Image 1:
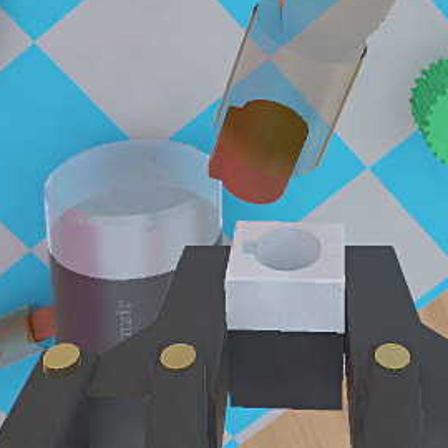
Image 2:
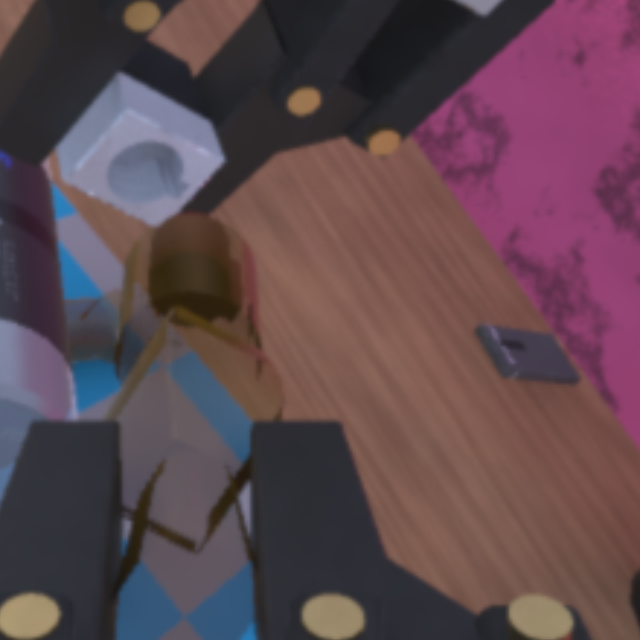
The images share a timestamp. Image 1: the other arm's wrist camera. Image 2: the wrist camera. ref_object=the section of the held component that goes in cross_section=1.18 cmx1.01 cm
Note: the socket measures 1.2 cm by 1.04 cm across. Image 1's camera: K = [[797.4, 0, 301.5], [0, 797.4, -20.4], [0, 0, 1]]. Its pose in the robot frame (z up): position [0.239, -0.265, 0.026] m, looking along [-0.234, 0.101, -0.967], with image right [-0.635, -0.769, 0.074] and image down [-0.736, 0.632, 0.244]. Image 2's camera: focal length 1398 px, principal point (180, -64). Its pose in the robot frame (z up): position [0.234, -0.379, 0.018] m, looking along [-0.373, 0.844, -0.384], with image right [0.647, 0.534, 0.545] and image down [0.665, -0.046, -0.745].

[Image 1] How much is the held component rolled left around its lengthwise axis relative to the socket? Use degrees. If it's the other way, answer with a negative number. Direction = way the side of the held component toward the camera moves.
-8
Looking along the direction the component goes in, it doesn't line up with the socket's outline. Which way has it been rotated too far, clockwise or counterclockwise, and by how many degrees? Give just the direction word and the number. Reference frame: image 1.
counterclockwise 8
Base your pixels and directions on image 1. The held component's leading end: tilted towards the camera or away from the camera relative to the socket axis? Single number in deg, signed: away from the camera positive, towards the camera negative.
6
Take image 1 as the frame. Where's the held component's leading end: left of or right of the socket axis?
Left
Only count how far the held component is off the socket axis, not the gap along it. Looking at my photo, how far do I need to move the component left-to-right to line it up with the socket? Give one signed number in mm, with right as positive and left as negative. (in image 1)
+5.2 mm
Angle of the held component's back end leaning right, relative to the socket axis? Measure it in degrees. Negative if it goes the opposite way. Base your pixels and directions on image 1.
19
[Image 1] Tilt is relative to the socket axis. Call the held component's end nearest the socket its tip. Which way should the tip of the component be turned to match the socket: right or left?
Right
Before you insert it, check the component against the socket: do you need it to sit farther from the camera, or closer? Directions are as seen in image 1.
Closer
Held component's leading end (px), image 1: (251, 181)
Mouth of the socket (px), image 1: (287, 248)
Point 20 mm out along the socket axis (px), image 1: (286, 129)
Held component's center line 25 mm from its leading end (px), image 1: (307, 37)
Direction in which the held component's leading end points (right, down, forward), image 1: [-0.32, 0.87, 0.37]
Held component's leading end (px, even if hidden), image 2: (190, 246)
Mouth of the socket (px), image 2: (145, 172)
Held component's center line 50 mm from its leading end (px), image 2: (185, 499)
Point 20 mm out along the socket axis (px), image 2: (175, 277)
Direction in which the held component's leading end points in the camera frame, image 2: [0.02, -0.26, 0.97]
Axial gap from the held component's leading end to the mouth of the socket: 1.11 cm
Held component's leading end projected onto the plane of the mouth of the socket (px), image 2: (173, 190)
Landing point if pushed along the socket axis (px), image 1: (253, 245)
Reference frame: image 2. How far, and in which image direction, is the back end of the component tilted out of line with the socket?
9° to the left
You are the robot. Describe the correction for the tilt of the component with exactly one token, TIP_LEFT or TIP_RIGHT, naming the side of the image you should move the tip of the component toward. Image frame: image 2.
TIP_LEFT
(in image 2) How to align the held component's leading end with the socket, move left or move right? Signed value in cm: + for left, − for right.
0.29
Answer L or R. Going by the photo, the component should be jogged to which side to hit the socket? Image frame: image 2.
L
